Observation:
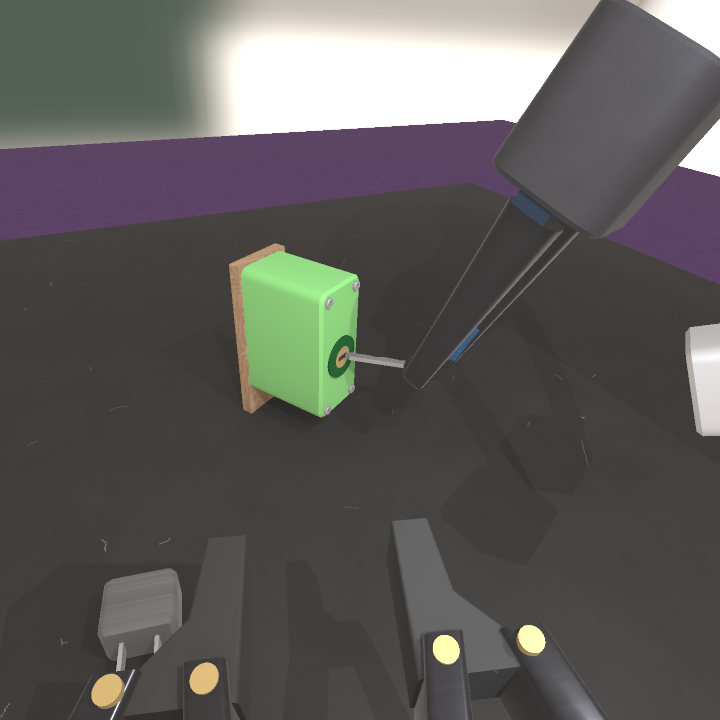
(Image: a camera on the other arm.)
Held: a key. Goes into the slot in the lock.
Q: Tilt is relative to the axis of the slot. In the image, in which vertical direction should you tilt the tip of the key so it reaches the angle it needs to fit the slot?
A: Up

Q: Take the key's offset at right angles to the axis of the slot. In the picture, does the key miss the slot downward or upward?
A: It misses upward in the picture.

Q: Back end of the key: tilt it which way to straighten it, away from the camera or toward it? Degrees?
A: Toward the camera, 14°

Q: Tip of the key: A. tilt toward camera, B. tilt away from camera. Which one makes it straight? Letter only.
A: B

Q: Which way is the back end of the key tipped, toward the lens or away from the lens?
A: Away from the lens
